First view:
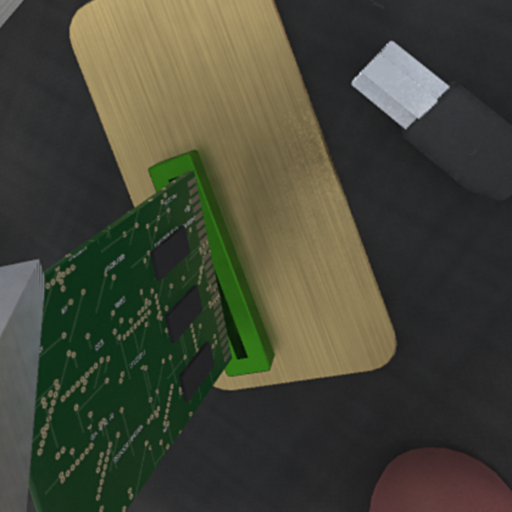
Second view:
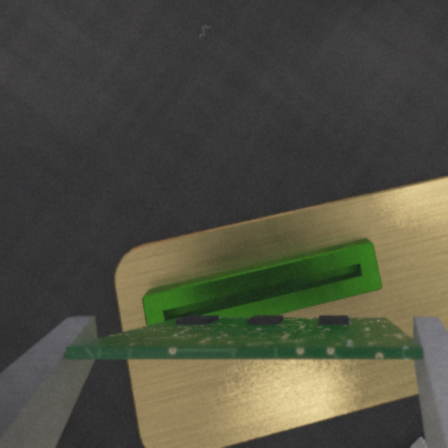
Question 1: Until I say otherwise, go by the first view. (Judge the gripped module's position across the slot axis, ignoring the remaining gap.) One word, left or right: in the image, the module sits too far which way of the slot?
right

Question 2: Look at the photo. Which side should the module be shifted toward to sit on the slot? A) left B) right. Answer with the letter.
A

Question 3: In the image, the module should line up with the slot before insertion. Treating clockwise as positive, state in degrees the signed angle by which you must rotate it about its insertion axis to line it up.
-12°

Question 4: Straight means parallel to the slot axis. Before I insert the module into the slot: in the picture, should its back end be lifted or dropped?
Lifted

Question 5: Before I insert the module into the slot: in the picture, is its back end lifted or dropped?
Dropped

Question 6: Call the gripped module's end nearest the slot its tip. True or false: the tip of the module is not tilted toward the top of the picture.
False

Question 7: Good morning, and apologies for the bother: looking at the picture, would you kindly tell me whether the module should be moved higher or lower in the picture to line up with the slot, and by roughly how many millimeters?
Lower, by 4.8 mm

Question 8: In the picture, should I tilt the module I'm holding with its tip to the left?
Yes

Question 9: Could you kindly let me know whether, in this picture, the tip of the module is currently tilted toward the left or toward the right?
The tip is tilted toward the right.

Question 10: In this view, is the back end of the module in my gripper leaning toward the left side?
Yes
